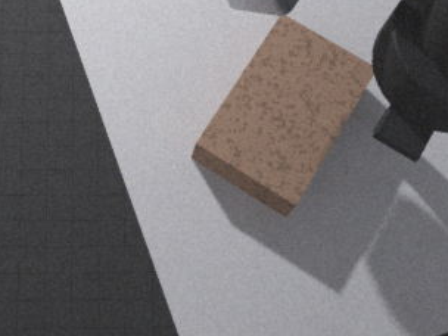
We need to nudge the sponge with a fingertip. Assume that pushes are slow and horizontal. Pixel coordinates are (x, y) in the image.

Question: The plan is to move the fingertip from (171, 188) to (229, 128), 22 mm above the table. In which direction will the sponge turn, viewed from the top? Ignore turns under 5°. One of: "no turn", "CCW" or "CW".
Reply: CW
